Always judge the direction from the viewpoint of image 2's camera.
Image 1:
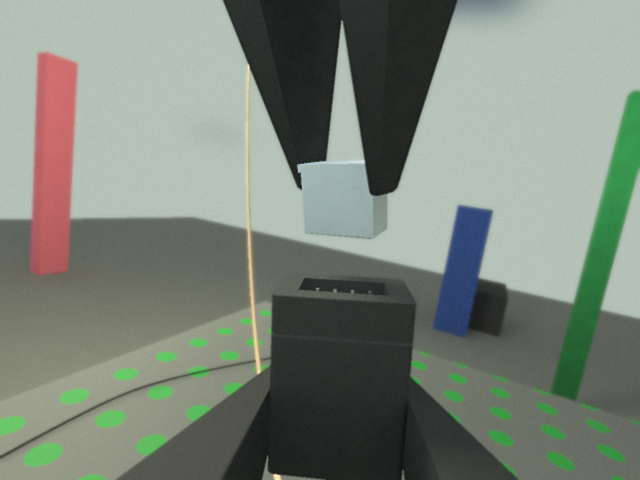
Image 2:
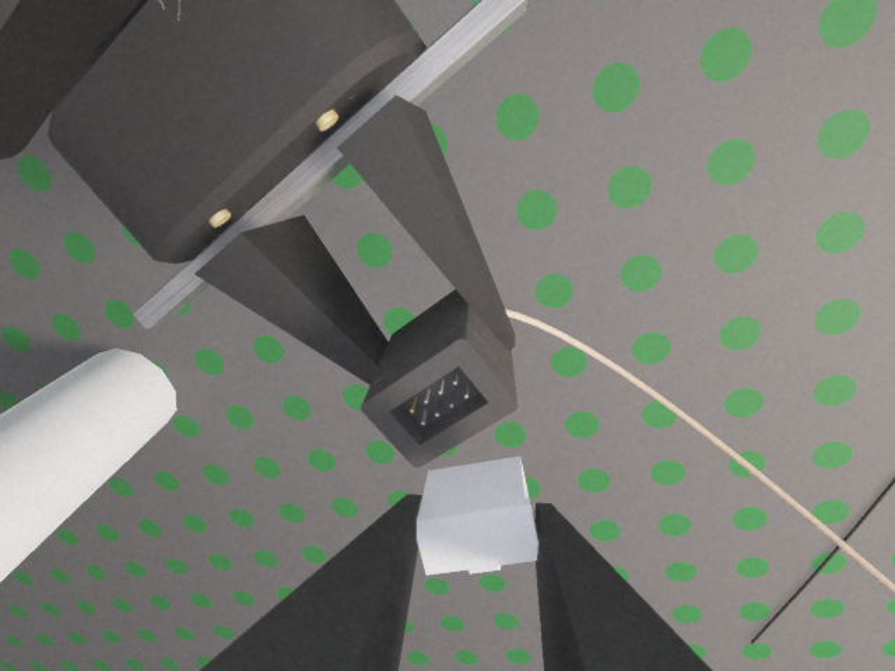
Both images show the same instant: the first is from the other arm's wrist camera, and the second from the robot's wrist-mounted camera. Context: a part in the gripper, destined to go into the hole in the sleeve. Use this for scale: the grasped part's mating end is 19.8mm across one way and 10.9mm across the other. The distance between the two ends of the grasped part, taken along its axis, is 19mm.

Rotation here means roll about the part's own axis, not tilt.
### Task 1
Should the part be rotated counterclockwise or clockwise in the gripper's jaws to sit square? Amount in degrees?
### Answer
clockwise, 14°
